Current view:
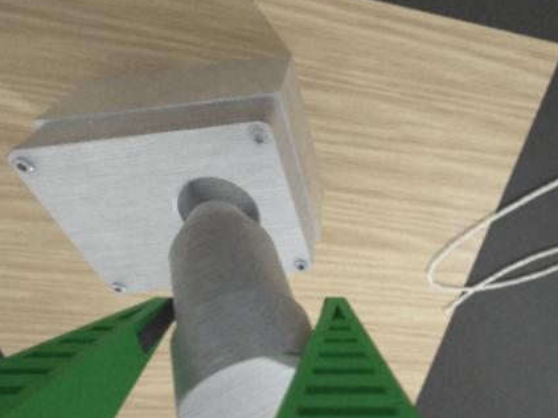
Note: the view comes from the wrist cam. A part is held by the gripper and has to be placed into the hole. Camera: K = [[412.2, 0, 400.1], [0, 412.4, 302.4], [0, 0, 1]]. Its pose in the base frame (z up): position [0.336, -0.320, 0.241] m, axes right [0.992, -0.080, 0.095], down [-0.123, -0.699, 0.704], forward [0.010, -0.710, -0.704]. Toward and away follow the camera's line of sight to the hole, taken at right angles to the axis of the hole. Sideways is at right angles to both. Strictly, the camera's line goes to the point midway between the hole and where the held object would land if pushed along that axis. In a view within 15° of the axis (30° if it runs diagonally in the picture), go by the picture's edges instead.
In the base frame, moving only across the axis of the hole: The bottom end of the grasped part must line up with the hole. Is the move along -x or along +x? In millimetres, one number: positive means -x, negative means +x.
19.1
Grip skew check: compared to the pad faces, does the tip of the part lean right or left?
Left
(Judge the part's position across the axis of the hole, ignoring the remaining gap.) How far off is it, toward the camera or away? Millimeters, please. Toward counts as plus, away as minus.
+30.6 mm
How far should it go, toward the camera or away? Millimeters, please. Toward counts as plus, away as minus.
-30.6 mm
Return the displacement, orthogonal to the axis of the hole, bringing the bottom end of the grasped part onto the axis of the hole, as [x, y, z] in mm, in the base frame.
[-19.1, -23.8, 0.0]
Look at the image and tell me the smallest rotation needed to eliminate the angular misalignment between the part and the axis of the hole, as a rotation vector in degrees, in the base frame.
[-5, -18, 0]
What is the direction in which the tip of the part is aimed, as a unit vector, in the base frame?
[-0.31, 0.09, -0.95]
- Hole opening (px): [217, 214]
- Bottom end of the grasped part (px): [217, 223]
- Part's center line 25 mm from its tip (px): [229, 275]
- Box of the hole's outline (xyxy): [176, 179, 257, 245]
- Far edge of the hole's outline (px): [207, 241]
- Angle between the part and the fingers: 29°
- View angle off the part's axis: 35°
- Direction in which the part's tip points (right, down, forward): [-0.41, -0.69, 0.60]
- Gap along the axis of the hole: 45.9 mm
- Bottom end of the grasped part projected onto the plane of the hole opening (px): [242, 156]
